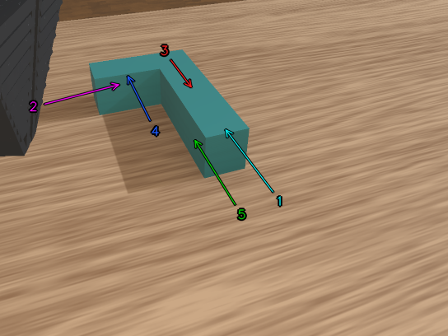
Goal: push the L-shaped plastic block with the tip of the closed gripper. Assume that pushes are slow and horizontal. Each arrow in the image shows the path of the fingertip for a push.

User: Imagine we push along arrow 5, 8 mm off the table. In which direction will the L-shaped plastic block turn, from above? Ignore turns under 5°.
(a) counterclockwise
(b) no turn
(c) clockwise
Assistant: b
